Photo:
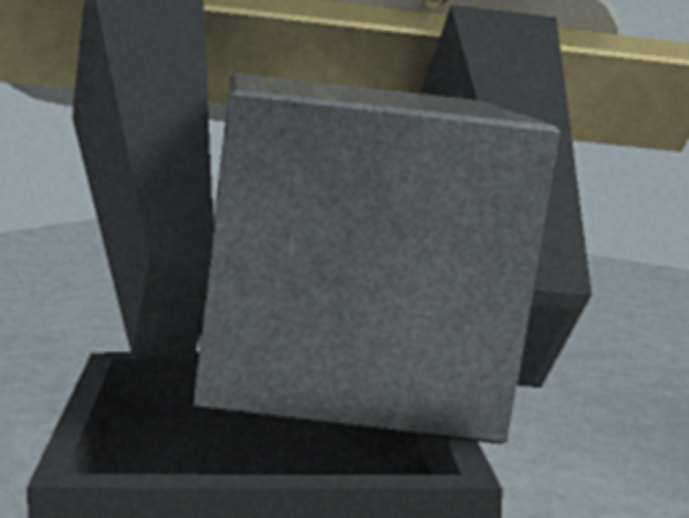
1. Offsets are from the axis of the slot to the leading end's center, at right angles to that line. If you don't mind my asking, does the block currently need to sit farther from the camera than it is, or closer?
closer
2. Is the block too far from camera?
Yes
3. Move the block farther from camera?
No
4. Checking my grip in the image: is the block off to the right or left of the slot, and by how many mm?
Right, 8.9 mm
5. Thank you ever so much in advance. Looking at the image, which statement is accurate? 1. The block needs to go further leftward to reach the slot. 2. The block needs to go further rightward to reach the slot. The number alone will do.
1
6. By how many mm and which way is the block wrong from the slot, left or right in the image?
8.9 mm right
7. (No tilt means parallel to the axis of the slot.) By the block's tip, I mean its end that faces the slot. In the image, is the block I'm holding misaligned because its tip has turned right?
No
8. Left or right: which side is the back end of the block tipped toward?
Right
